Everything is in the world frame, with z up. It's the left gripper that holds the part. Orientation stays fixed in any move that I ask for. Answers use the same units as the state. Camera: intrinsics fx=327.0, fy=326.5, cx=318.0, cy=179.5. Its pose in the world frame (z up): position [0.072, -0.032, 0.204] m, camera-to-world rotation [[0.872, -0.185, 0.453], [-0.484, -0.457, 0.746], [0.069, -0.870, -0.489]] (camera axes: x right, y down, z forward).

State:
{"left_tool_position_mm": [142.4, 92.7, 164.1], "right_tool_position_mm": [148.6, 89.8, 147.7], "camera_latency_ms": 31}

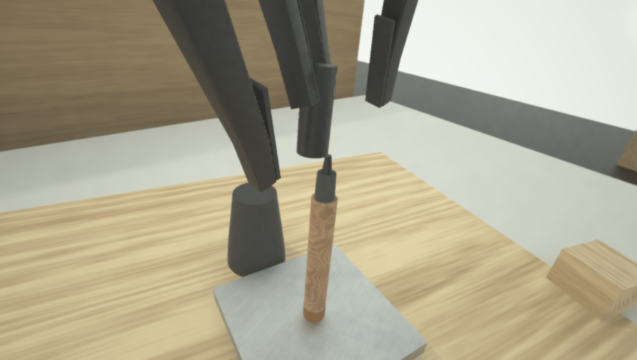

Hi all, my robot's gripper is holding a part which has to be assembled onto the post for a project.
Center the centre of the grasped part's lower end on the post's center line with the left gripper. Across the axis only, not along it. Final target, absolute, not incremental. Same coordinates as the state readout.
[155.9, 99.5, 164.1]
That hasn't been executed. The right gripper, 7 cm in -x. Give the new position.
[78.6, 89.8, 147.7]
